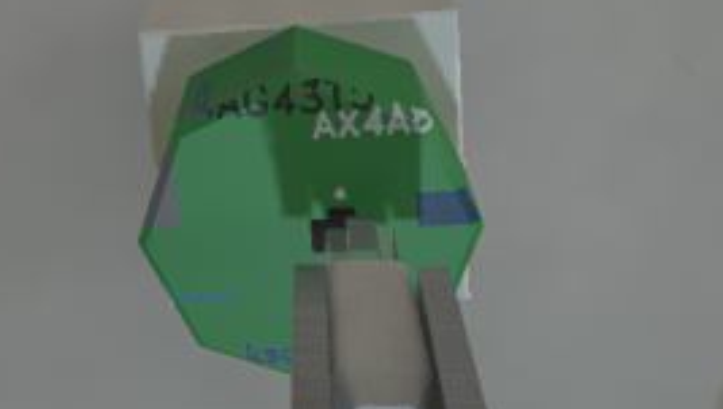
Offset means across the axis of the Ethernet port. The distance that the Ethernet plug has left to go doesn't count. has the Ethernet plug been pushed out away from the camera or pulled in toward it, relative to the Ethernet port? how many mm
pulled in toward the camera, 2.0 mm

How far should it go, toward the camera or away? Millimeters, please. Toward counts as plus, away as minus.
-2.0 mm

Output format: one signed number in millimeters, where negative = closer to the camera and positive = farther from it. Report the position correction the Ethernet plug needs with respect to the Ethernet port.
2.0

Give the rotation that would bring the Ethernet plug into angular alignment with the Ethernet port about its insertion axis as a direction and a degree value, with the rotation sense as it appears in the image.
anticlockwise 4 deg

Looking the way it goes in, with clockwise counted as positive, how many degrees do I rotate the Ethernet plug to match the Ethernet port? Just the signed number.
-4

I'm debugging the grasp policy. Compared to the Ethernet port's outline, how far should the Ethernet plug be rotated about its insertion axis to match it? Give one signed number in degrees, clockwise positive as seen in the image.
-4°

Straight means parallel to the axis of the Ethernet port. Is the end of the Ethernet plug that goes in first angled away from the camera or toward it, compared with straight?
toward

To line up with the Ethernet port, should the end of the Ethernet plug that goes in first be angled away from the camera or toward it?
away

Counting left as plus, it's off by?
-2.8 mm

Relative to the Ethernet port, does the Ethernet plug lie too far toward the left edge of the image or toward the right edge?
It lies too far toward the right edge.

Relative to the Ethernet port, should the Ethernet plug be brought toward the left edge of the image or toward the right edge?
It should be brought toward the left edge.
